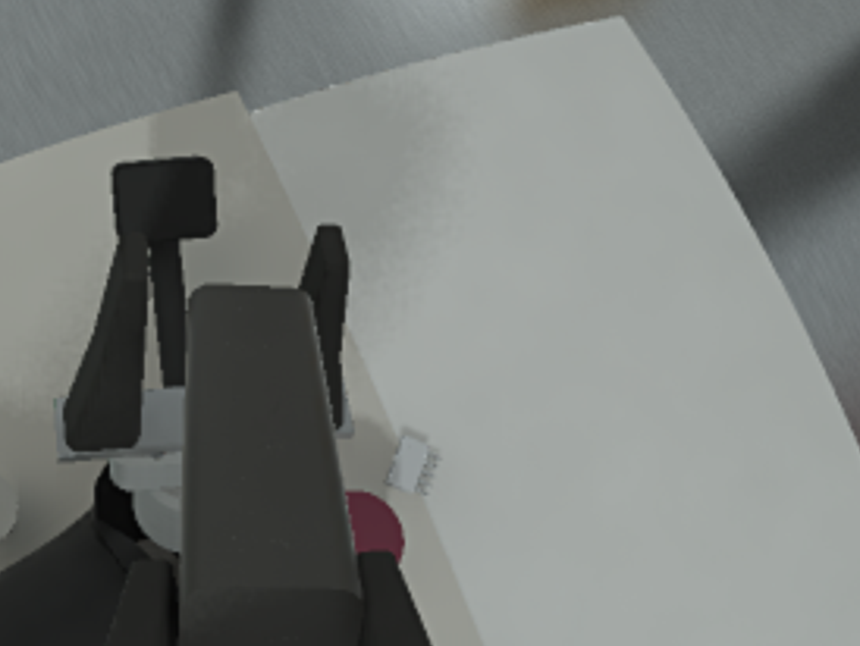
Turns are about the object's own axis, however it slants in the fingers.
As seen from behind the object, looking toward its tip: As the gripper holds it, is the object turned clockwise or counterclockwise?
Clockwise
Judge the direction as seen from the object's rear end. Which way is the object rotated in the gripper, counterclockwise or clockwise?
Clockwise
